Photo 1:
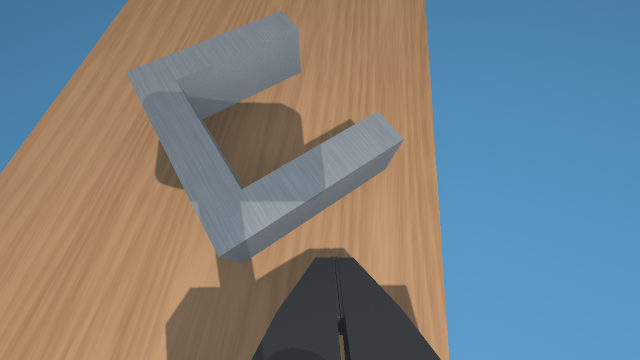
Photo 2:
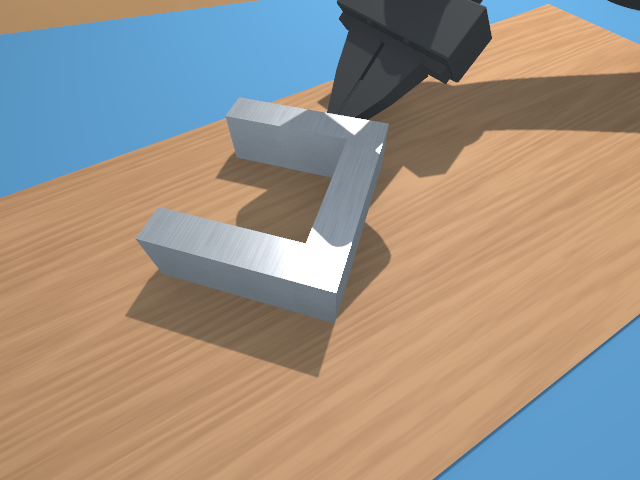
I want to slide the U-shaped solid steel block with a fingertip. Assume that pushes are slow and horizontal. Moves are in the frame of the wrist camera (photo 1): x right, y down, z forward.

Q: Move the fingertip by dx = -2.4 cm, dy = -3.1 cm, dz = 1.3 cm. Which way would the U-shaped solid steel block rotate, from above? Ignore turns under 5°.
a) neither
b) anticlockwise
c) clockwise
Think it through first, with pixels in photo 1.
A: The push goes from (333, 264) to (288, 199).
In photo 1, it goes mostly up.
The center of mass is at (246, 132). Projected to the push's height, it's at (251, 141).
The push's line passes through the center of mass.
Pushing up, through the center of mass, slides it with almost no turn.
Answer: a
